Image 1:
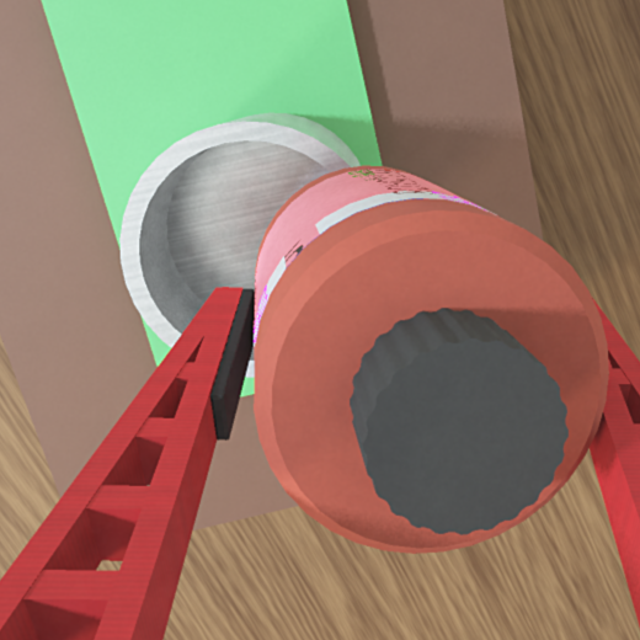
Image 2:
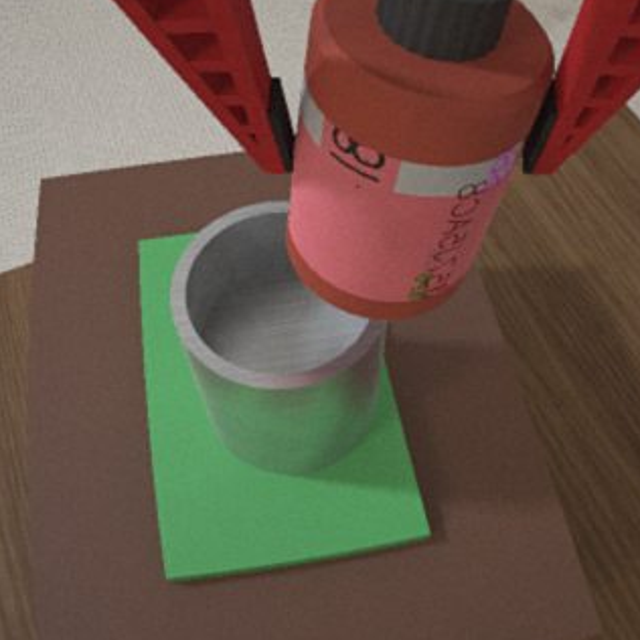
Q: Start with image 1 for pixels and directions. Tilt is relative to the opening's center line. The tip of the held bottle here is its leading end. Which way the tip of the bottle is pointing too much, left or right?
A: It points too much to the left.
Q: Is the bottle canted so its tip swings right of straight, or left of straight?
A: Left
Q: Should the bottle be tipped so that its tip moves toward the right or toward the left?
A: Its tip should move toward the right.
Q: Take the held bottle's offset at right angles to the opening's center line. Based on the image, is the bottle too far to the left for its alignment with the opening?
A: No
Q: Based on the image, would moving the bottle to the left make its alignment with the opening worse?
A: No
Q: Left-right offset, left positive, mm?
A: -24.4 mm
